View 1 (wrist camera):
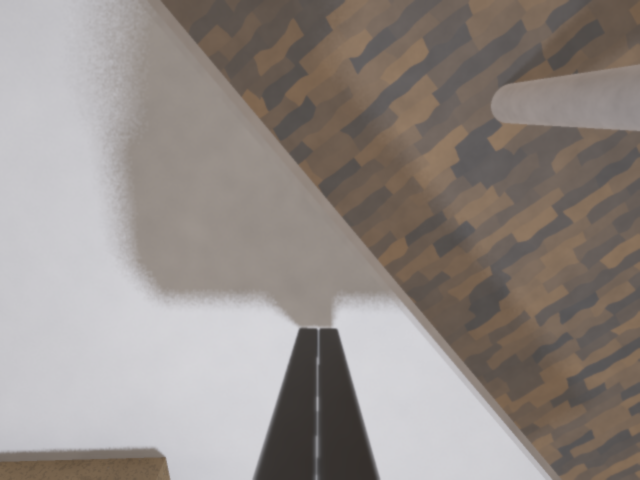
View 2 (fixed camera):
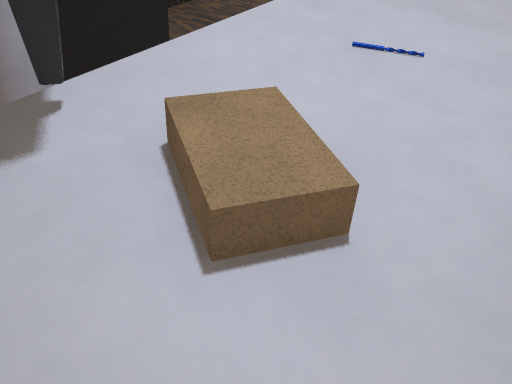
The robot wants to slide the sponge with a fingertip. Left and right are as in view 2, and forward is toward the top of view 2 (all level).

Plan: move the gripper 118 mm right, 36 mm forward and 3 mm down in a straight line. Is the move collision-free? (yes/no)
yes
